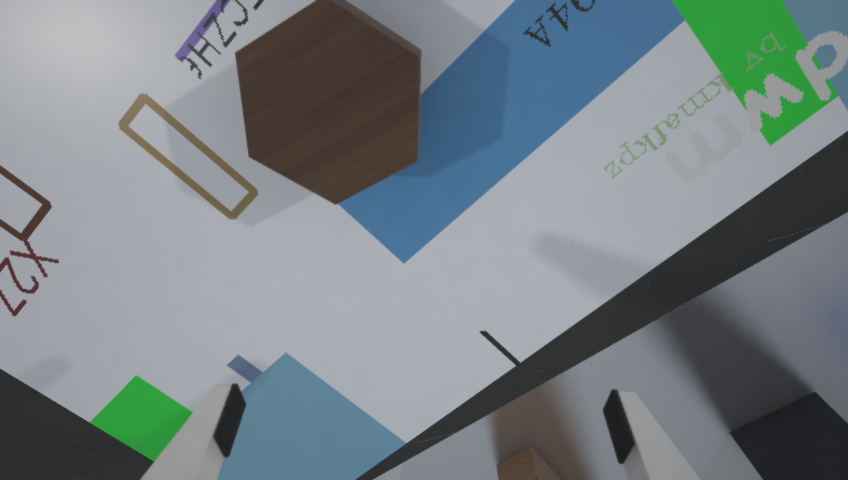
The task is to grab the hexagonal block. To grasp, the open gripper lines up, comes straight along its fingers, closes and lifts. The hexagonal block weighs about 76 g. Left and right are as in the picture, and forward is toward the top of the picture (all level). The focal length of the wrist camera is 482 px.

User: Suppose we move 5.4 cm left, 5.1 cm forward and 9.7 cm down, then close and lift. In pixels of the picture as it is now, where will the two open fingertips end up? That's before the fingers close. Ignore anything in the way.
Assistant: (173, 119) and (408, 122)

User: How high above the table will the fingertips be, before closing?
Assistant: 1.7 cm

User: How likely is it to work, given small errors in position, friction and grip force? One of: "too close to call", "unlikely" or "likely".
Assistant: unlikely

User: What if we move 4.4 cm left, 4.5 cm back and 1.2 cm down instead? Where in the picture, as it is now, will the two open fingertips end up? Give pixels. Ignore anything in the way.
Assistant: (141, 474) and (433, 479)

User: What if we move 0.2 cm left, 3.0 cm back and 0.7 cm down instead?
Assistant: (262, 454) and (576, 459)

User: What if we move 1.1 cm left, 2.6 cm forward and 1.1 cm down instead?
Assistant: (196, 285) and (563, 290)

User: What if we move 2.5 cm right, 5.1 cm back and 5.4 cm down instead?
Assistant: (373, 396) and (605, 400)

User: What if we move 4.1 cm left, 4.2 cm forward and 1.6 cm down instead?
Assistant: (74, 217) and (445, 222)

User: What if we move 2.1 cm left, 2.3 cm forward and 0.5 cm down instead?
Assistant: (151, 304) and (530, 310)
